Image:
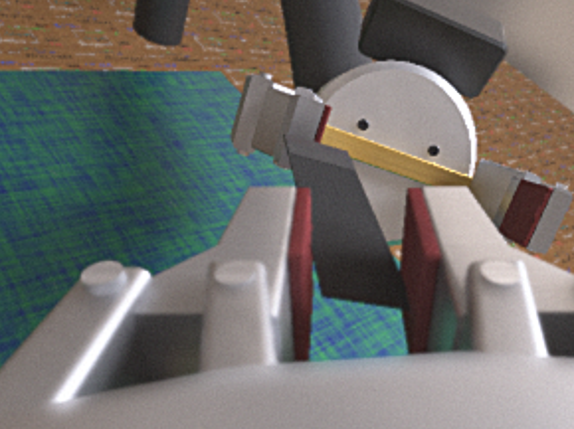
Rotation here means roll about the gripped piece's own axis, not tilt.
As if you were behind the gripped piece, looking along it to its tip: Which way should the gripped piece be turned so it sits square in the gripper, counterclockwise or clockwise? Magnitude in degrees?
21.4 deg counterclockwise
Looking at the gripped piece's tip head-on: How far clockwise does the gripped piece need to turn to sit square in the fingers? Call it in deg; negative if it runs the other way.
21.4
